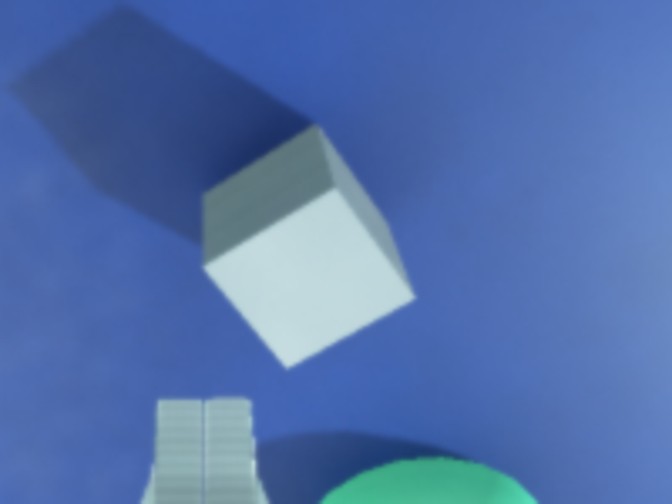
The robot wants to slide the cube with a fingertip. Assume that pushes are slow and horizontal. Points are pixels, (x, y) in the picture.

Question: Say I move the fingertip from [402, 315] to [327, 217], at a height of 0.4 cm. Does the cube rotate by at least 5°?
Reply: Yes
